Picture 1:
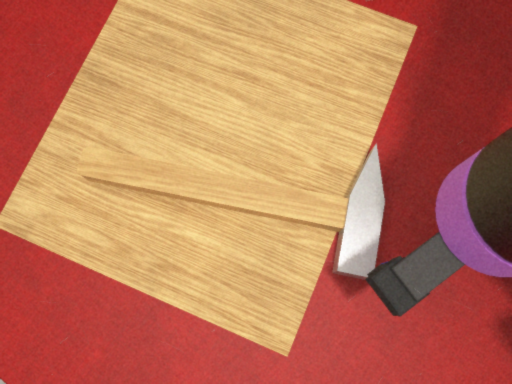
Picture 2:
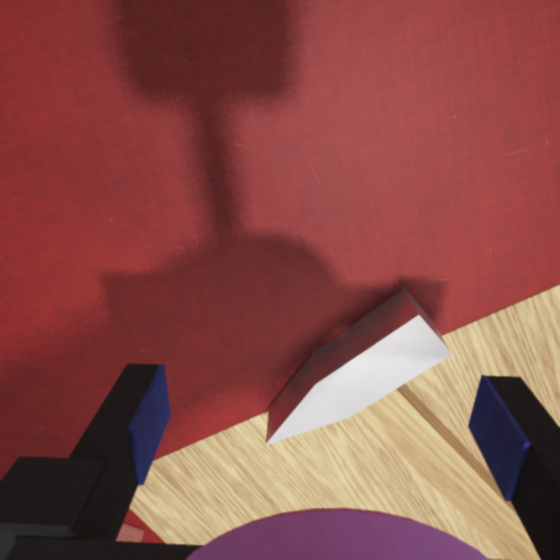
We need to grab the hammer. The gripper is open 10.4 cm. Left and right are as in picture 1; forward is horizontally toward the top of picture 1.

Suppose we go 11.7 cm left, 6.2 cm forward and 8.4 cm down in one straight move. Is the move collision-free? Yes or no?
No
